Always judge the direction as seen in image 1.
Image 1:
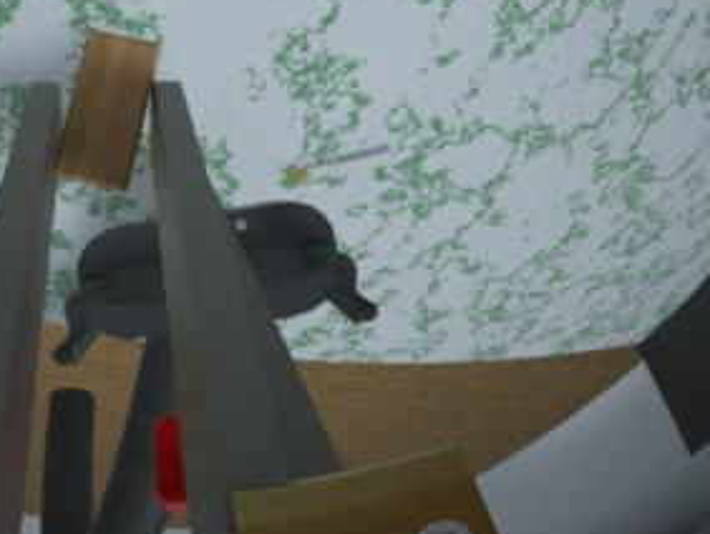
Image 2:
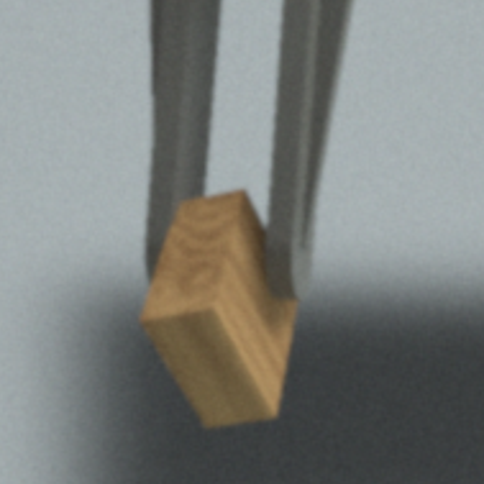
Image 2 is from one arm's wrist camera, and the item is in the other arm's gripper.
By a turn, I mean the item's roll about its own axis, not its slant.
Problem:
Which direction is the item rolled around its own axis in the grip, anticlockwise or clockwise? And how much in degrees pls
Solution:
13° clockwise
